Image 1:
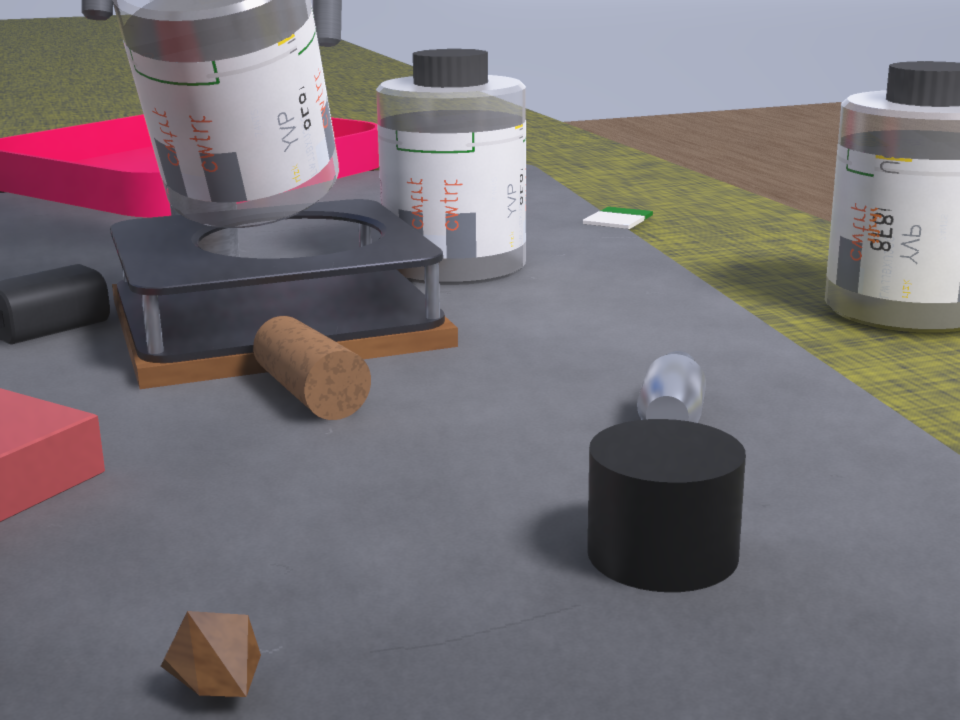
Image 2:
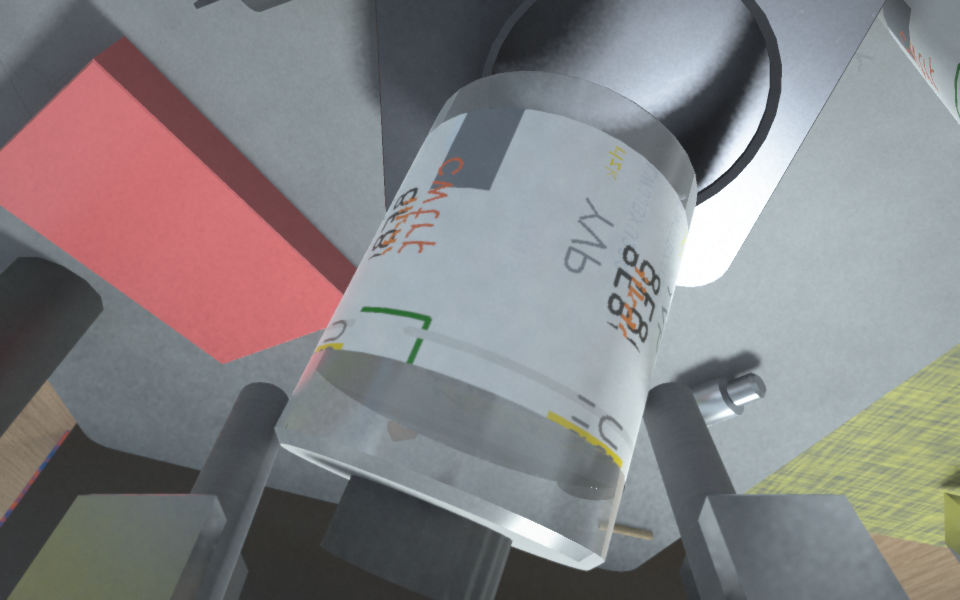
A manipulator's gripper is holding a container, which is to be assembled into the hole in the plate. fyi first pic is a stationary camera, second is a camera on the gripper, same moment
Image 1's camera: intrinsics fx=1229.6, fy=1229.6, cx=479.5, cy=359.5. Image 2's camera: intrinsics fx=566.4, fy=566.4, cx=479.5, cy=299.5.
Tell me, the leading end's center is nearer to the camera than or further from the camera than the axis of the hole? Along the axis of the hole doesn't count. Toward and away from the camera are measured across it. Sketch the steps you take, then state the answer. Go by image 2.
Image 2: leading end at (560, 174), hole at (621, 114)
Image 1: leading end at (254, 182), hole at (290, 232)
Let g be the gap along the axis, d the offset away from image 2's camera, and s the offset to the right in image 2
s ≈ -13.5 mm
In image 2 it looks 11.9 mm out along the axis: 0.49 g + 0.87 d + 0.08 s = 11.9
In image 1 it looks 18.3 mm out along the axis: 0.97 g - 0.22 d + 0.09 s = 18.3
Solving: g = 20.8 mm, d = 3.2 mm
So: further
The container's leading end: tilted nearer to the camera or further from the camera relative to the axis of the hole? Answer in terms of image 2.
nearer
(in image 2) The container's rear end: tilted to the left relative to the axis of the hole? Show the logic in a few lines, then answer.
Leading end at (560, 174)
50 mm back along its center line: (484, 369)
If it were straight, that would be at (540, 343)
The difference has a component of 61.5 px to the left
At about 5.42 px/mm, that's 61.5 / 5.42 = 11.3 mm
Its rear end leans asin(11.3 / 50) = 13° that way, so its leading end points to the right
So: yes
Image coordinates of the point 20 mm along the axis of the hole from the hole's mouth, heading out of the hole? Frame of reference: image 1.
(286, 179)
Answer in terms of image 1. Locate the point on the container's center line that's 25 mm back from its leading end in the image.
(240, 120)
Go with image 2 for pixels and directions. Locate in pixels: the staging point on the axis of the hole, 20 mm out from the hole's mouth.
(621, 160)
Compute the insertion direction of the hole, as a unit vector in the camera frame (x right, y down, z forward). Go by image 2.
[0.16, -0.73, 0.67]
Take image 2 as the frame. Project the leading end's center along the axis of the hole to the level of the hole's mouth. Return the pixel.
(565, 126)
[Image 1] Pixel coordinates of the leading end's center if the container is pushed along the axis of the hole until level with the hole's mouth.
(258, 239)
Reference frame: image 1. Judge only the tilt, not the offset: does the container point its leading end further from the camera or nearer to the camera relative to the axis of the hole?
further
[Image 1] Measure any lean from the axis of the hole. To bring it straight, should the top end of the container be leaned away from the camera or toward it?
Lean it 19 degrees away from the camera.
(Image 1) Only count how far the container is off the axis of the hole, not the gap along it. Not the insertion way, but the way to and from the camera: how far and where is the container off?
7.9 mm too close to the camera
